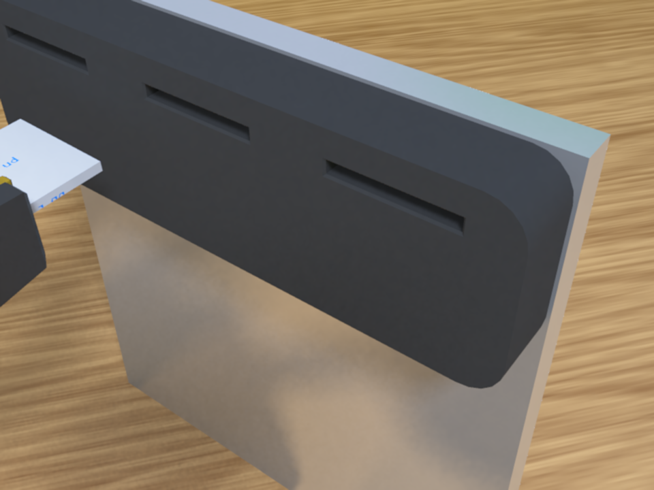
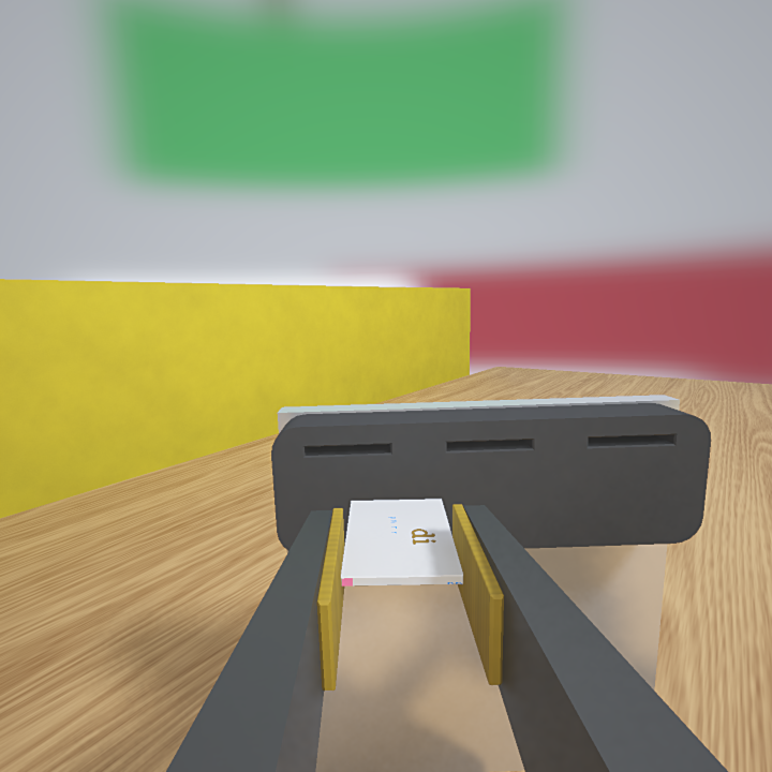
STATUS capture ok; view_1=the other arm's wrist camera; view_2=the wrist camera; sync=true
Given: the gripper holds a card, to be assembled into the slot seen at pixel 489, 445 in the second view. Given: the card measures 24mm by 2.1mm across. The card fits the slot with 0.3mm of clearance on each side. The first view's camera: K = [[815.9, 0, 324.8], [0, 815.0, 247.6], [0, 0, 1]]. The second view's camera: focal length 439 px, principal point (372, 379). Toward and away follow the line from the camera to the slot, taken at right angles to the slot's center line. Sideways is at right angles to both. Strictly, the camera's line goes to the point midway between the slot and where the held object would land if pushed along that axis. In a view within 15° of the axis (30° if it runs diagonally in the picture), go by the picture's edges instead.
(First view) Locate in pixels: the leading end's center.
(60, 143)
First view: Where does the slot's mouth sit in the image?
(194, 112)
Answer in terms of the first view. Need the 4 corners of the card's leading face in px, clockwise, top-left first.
(21, 118), (100, 160), (103, 170), (24, 127)
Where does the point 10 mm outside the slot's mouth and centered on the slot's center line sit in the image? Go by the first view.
(151, 137)
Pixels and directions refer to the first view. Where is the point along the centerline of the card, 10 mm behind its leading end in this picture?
(17, 168)
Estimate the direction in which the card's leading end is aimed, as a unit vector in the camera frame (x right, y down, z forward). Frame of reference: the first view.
[0.62, -0.54, 0.57]
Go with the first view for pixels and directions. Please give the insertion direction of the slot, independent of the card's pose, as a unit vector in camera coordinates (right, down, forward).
[0.60, -0.52, 0.61]
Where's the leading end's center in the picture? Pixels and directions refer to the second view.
(396, 503)
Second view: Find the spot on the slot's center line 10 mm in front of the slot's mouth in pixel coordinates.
(500, 457)
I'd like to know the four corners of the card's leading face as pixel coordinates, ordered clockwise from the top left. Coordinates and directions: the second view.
(351, 500), (441, 498), (441, 505), (351, 507)
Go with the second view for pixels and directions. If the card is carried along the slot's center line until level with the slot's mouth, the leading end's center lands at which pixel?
(394, 488)
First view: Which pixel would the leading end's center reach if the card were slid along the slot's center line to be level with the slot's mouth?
(99, 121)
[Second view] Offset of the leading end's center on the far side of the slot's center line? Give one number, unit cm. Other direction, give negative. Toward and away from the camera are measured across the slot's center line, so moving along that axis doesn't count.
0.0
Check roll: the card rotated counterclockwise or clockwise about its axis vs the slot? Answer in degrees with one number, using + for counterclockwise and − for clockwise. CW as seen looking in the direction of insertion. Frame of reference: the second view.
0
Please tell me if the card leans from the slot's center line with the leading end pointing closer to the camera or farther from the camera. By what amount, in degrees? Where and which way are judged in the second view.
1° closer
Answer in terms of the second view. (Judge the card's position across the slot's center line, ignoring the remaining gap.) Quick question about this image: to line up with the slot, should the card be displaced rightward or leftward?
It should be displaced rightward.
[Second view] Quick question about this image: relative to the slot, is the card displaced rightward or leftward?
It's displaced leftward.
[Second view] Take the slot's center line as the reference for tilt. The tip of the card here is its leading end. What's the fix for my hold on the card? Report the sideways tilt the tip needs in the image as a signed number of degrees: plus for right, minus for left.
-2°
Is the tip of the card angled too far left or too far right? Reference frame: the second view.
Too far right
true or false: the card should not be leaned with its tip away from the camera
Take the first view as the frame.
false
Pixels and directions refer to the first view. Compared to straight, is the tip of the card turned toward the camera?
Yes
